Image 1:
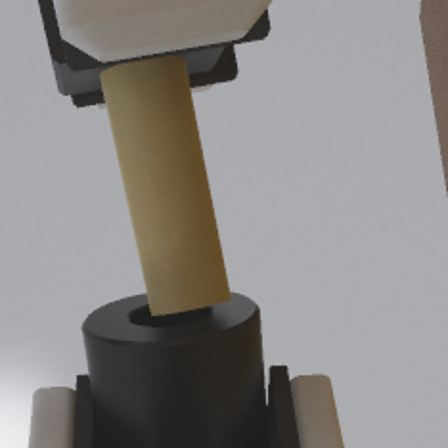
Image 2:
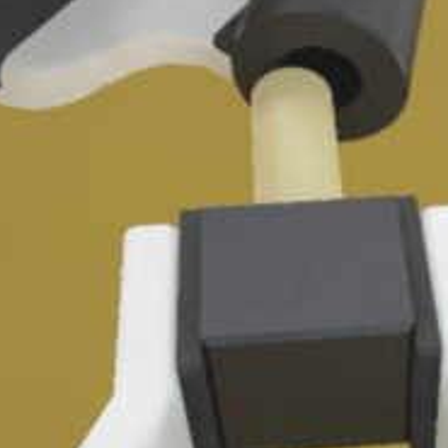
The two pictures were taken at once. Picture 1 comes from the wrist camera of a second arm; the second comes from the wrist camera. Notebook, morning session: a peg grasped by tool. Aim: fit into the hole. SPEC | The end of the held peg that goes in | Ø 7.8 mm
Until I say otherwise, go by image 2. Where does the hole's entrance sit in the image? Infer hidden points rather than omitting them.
(319, 81)
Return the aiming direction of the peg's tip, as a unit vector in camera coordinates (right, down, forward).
[-0.11, -0.75, 0.65]
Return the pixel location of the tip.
(291, 100)
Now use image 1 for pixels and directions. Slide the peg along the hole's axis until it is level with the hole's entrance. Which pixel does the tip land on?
(192, 318)
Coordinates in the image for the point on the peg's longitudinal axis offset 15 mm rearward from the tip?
(158, 145)
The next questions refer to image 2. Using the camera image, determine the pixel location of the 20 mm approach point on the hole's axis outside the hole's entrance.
(280, 238)
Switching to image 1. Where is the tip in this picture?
(191, 307)
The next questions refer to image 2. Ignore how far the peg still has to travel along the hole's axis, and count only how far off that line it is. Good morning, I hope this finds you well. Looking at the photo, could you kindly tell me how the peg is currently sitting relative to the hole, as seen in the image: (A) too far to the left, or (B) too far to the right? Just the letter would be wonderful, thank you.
A
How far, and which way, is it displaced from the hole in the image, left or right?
2 mm left
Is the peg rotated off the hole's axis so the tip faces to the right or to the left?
left
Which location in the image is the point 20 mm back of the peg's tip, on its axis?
(302, 247)
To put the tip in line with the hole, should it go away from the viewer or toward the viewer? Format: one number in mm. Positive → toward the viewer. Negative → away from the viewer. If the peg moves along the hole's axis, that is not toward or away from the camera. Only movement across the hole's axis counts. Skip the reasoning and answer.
2
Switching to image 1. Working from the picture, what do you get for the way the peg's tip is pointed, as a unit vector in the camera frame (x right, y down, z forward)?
[0.19, 0.95, 0.24]
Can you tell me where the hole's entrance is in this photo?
(170, 312)
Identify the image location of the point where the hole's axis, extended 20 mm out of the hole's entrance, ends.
(145, 96)
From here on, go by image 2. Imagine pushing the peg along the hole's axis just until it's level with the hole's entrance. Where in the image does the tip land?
(293, 92)
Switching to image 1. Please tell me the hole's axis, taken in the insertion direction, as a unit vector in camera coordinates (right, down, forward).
[0.07, 0.89, 0.44]
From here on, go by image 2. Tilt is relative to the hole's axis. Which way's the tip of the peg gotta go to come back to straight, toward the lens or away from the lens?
Toward
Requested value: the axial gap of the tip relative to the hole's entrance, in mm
1
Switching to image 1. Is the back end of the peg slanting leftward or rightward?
It slants leftward.
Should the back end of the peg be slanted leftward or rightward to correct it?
It should be slanted rightward.
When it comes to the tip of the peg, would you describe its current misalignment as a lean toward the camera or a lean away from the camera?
Toward
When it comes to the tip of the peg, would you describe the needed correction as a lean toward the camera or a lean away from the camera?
Away
